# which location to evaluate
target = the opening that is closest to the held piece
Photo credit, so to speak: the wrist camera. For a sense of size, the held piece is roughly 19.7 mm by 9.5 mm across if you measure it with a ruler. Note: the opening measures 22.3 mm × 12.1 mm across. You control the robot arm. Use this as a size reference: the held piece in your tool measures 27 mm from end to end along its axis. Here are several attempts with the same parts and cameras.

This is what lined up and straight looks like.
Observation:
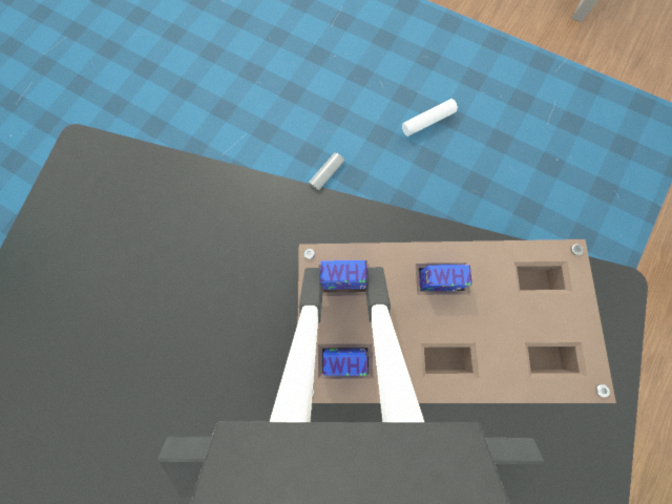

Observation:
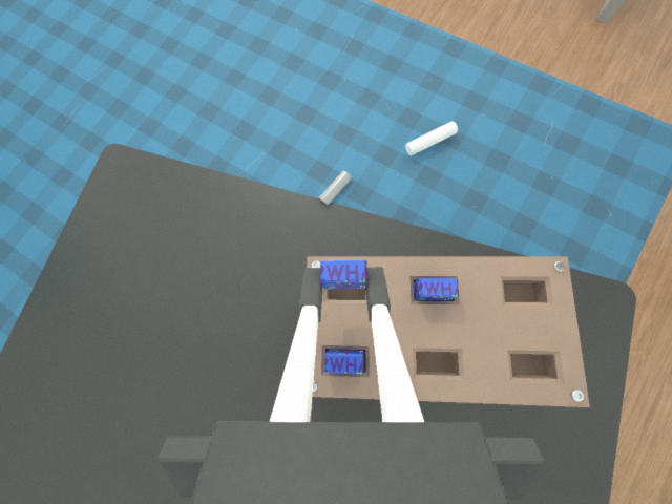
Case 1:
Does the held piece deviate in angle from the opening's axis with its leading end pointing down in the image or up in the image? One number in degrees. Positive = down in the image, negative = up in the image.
-0.2
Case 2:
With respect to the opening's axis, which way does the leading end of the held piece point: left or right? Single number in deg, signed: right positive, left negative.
-2.7
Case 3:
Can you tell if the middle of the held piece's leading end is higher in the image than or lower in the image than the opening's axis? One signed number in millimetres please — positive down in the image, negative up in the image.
-2.2
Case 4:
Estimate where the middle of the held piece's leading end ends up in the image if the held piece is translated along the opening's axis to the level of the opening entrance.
(346, 285)

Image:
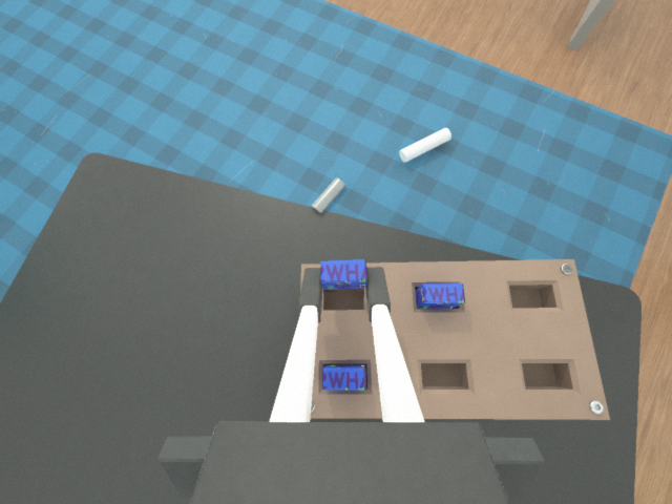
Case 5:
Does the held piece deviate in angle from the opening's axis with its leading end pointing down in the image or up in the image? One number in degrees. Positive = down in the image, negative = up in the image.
-3.7
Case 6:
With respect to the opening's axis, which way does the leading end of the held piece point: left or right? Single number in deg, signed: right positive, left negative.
-0.9
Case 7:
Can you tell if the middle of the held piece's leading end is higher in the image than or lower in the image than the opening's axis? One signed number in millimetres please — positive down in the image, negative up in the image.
-7.6
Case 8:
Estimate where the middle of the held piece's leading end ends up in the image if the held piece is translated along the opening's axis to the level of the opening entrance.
(344, 284)

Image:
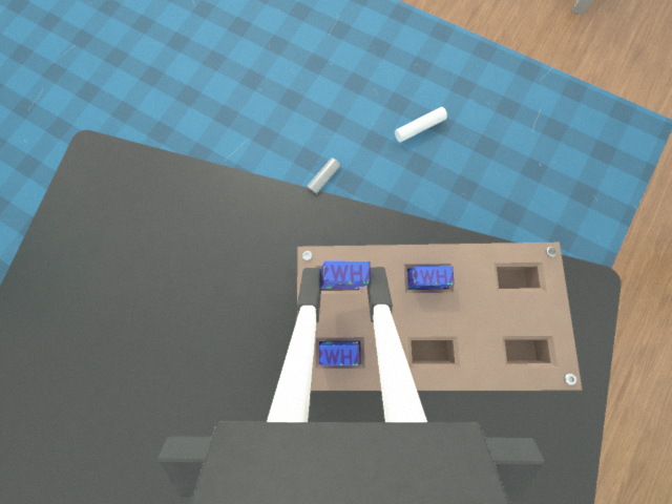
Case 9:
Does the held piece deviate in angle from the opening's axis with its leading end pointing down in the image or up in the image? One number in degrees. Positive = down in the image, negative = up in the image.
0.1
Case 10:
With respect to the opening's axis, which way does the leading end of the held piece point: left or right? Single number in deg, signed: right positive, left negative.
-8.4
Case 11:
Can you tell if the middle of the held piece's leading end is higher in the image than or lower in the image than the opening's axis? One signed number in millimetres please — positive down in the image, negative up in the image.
1.9
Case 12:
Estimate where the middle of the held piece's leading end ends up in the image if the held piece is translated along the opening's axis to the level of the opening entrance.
(340, 282)

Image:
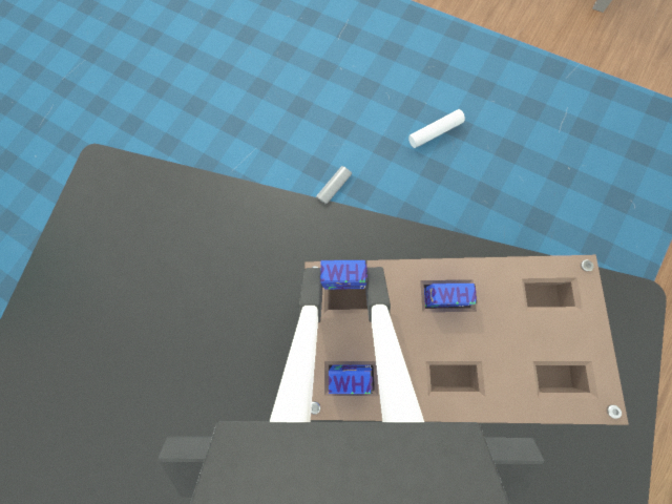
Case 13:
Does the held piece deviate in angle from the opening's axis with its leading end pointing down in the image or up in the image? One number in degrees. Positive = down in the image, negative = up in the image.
0.1
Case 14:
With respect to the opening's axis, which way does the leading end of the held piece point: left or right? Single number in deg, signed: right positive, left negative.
-2.8
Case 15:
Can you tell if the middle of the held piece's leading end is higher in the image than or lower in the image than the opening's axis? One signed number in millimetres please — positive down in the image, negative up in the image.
-8.4
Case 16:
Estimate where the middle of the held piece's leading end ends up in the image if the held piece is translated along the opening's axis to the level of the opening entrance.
(344, 281)
